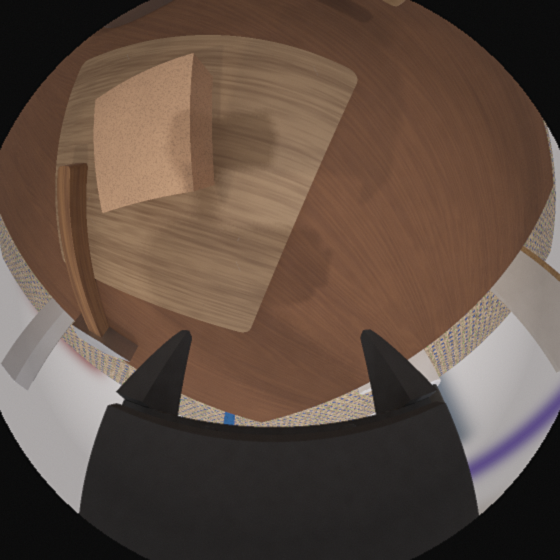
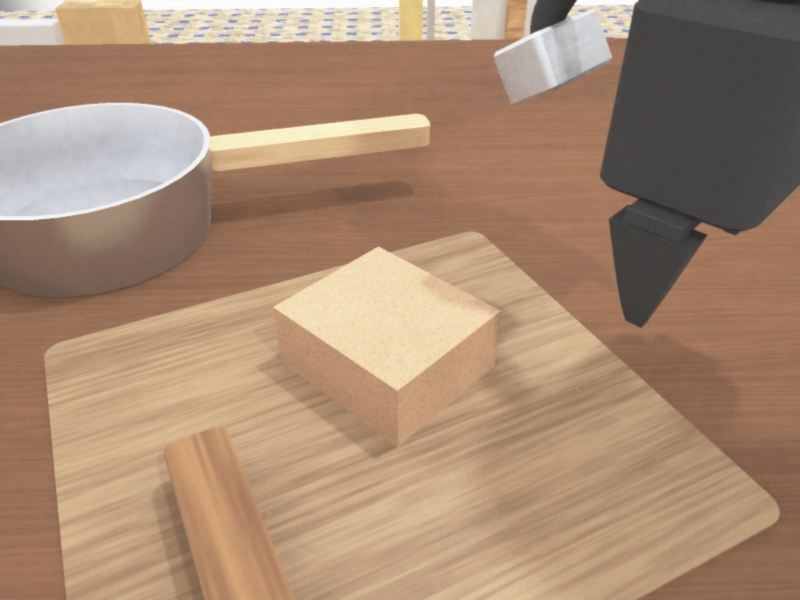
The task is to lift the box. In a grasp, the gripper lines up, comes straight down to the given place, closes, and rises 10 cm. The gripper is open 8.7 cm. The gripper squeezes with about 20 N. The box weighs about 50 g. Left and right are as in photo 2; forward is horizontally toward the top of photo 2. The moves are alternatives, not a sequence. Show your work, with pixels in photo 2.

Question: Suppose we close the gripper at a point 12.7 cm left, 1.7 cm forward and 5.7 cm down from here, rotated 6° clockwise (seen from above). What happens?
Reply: Open fingertips: [315, 388] and [452, 312]
Their height above the table: 1.0 cm
Way in: clear.
The fingers overlap it by 2.5 cm from their tips.
Width at the pads: 7.3 cm
Once gripped, the pads press on it about 5° from head-on.
Weight: about 50 g
Center of mass: [387, 337], 0.1 cm horizontally from the middle of where it's gripped
The pads can hold that.
Answer: It's held firmly, and lifts cleanly.

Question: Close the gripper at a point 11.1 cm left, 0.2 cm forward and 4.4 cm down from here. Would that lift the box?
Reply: Open fingertips: [352, 396] and [479, 305]
Their height above the table: 2.3 cm
Way in: clear.
The fingers overlap it by 1.2 cm from their tips.
Width at the pads: 7.0 cm
Once gripped, the pads press on it head-on.
Weight: about 50 g
Center of mass: [387, 337], 2.1 cm horizontally from the middle of where it's gripped
The pads can hold that.
Answer: Yes

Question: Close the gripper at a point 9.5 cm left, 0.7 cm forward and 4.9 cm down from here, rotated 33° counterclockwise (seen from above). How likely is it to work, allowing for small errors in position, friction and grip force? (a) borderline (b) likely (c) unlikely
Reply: Open fingertips: [443, 416] and [465, 294]
Their height above the table: 1.8 cm
Way in: clear.
The fingers overlap it by 1.7 cm from their tips.
They meet a corner or a slope.
That's too steep for friction to hold.
Answer: c

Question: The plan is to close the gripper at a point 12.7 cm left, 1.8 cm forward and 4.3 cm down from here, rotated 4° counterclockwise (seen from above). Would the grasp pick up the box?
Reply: Open fingertips: [324, 372] and [441, 282]
Their height above the table: 2.4 cm
Way in: clear.
The fingers overlap it by 1.1 cm from their tips.
Width at the pads: 7.1 cm
Once gripped, the pads press on it head-on.
Weight: about 50 g
Center of mass: [387, 337], 0.2 cm horizontally from the middle of where it's gripped
The pads can hold that.
Answer: Yes

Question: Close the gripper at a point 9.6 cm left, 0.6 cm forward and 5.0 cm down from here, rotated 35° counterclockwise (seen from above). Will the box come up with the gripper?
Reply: Open fingertips: [445, 419] and [460, 296]
Their height above the table: 1.7 cm
Way in: clear.
The fingers overlap it by 1.8 cm from their tips.
They meet a corner or a slope.
That's too steep for friction to hold.
Answer: No

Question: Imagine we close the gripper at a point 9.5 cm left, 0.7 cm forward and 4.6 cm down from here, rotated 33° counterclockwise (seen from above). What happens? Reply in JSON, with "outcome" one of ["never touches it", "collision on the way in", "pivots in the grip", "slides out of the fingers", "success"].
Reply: Open fingertips: [443, 412] and [465, 290]
Their height above the table: 2.1 cm
Way in: clear.
The fingers overlap it by 1.4 cm from their tips.
They meet a corner or a slope.
That's too steep for friction to hold.
Answer: {"outcome": "slides out of the fingers"}

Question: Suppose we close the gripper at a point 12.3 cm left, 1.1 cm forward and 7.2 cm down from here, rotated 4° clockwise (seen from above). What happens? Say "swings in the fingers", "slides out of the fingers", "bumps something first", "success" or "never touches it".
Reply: Open fingertips: [326, 422] and [455, 339]
Their height above the table: -0.5 cm
Way in: a finger hits the table at [459, 334].
Answer: bumps something first

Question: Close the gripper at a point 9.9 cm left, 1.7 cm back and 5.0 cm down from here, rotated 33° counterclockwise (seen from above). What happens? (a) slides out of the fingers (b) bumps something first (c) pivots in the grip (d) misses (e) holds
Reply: Open fingertips: [436, 465] and [460, 326]
Their height above the table: 1.7 cm
Way in: a finger hits the box at [457, 297].
Answer: b
